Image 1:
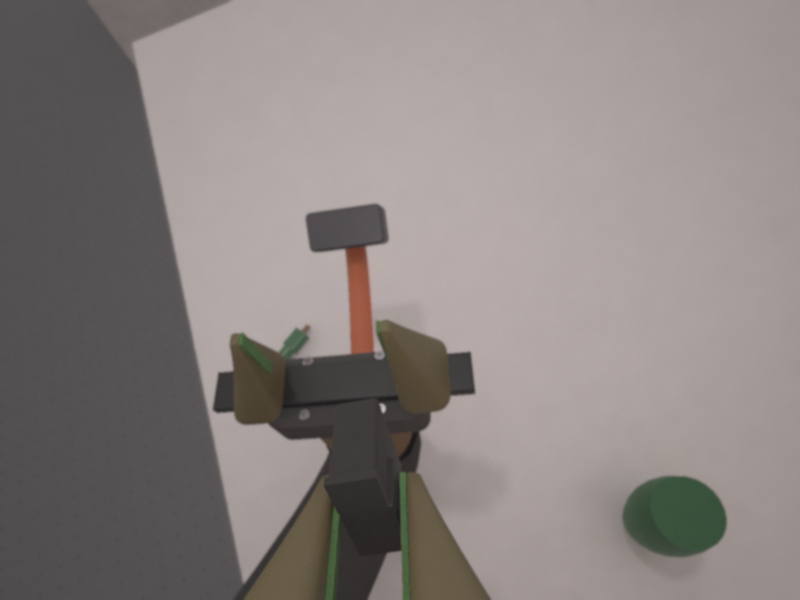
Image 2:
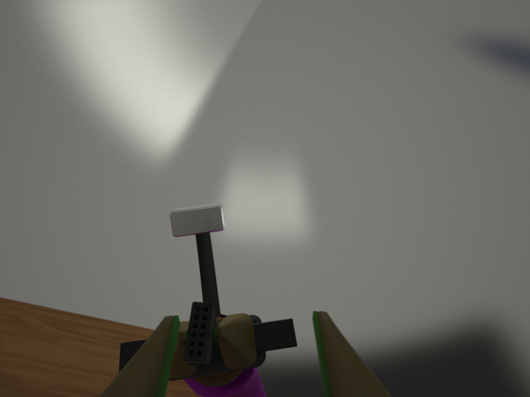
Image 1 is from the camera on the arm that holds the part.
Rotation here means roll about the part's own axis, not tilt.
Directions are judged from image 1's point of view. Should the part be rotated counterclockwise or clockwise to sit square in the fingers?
clockwise

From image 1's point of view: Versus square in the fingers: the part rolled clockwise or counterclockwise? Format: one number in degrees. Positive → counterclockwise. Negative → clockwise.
11

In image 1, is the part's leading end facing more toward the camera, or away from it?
away

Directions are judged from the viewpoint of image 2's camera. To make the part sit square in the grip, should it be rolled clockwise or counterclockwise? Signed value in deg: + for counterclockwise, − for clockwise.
11
